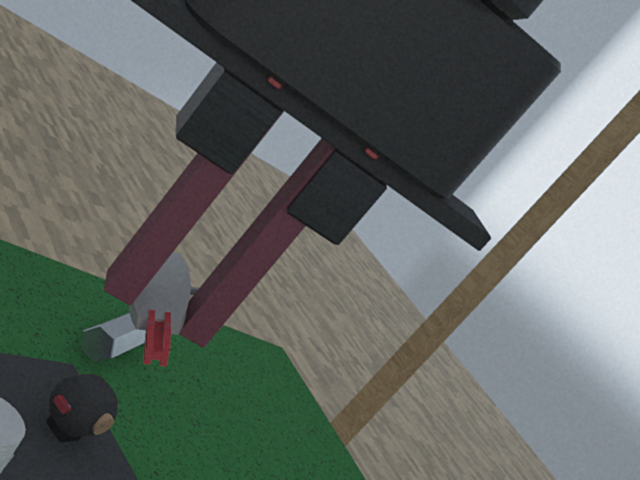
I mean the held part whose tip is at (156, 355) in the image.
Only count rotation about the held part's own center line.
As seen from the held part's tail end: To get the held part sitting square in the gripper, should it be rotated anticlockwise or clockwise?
Anticlockwise

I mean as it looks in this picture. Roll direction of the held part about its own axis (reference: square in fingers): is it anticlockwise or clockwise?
Anticlockwise
